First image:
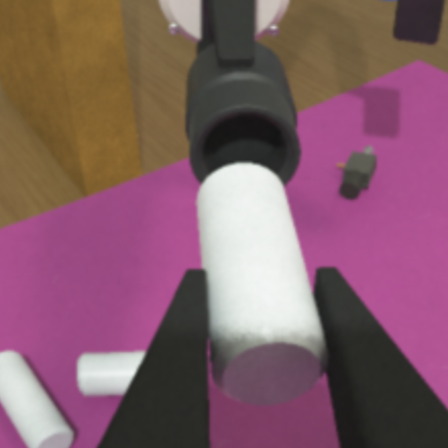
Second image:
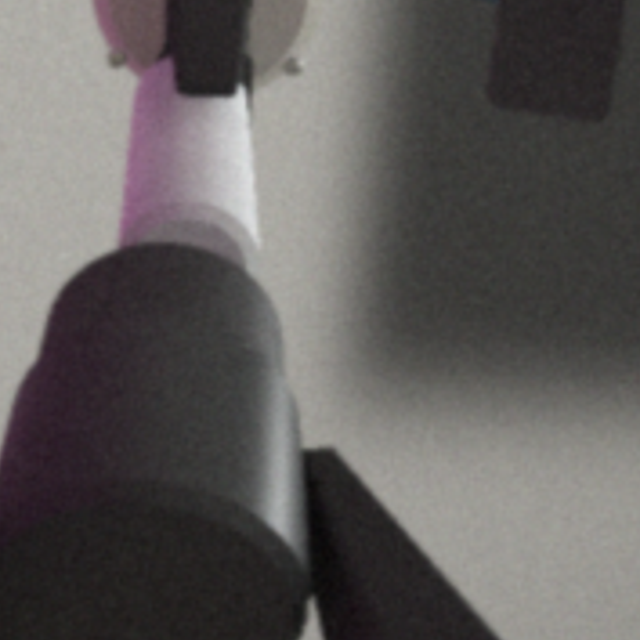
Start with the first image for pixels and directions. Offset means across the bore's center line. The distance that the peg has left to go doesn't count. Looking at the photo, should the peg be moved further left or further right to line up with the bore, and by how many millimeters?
Further right, 2.5 mm

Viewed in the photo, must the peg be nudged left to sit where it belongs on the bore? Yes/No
No

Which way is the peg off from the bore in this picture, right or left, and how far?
Left, 2.5 mm

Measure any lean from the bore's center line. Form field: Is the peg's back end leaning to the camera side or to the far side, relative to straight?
The back end leans 2° to the far side.

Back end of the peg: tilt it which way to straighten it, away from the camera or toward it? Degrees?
Toward the camera, 2°

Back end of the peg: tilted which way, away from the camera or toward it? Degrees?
Away from the camera, 2°

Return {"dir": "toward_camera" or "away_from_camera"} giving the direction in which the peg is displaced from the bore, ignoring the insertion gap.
{"dir": "toward_camera"}

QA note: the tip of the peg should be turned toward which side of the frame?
Right

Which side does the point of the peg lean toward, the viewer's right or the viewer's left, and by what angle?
The viewer's left, 2°

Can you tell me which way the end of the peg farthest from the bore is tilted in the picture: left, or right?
Right
